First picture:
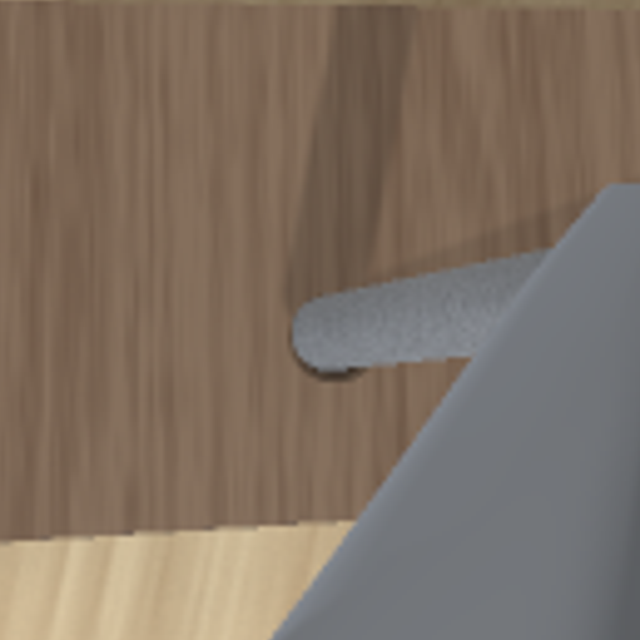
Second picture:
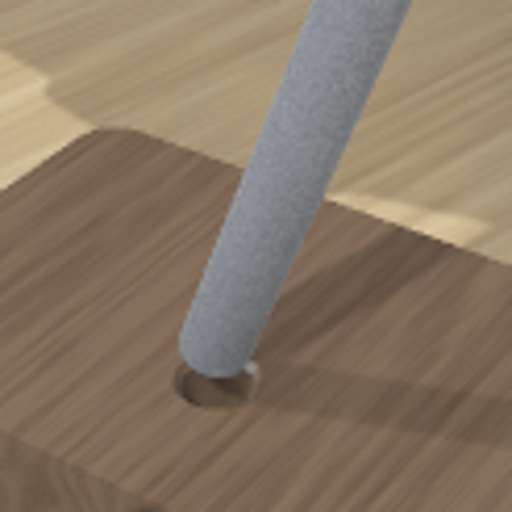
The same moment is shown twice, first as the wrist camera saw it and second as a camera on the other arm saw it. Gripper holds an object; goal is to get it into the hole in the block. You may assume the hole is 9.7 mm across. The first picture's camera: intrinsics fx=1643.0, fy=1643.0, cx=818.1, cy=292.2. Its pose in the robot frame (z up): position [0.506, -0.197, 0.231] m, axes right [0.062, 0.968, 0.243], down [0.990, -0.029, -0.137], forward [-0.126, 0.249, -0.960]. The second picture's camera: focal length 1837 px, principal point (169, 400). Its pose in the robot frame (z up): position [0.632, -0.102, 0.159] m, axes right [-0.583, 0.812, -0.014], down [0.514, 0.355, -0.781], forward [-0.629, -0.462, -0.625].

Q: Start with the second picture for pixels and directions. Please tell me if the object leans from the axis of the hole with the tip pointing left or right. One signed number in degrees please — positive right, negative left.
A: -15
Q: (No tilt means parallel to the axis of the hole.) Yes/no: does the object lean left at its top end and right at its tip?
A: no
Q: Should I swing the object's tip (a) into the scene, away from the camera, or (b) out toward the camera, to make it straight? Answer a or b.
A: b
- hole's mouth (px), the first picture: (336, 337)
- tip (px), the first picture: (328, 332)
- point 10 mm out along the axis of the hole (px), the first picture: (333, 328)
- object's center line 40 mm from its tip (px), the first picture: (456, 313)
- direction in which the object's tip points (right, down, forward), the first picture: [-0.57, 0.07, 0.82]
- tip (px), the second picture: (214, 347)
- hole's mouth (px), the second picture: (218, 380)
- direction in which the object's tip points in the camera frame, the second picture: [-0.23, 0.57, 0.79]
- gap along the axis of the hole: 4.8 mm
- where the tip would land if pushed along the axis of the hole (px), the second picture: (214, 378)
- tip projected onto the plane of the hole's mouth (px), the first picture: (330, 337)
